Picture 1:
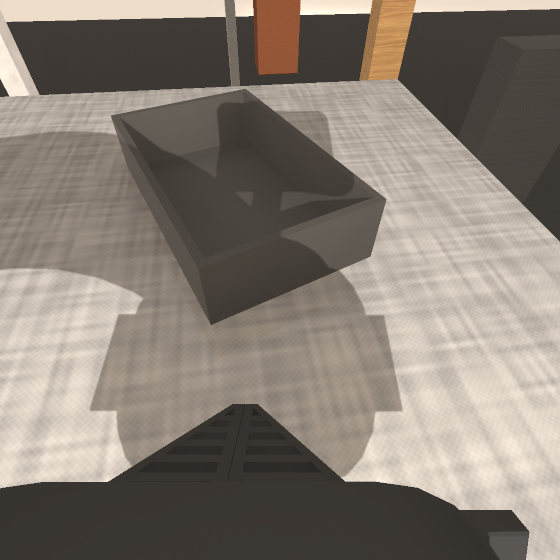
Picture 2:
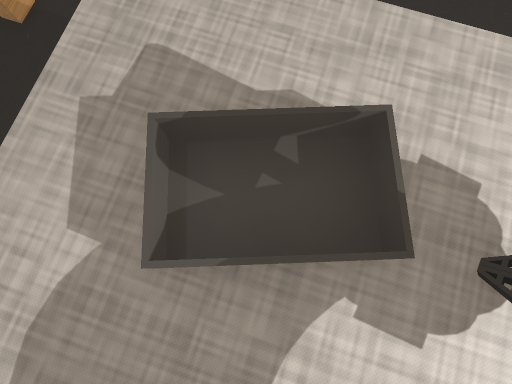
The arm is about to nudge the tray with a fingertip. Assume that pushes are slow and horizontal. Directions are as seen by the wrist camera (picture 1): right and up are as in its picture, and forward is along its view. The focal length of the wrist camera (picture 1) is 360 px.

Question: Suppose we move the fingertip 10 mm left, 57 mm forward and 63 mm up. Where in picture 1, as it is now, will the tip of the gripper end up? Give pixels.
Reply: (236, 247)

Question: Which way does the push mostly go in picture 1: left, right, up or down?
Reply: up

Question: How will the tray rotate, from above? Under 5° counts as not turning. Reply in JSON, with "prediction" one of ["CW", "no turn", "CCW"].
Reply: {"prediction": "no turn"}

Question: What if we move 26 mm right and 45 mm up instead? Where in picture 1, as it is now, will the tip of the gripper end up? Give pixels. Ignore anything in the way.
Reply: (322, 287)

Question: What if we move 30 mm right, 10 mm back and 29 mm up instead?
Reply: (338, 337)
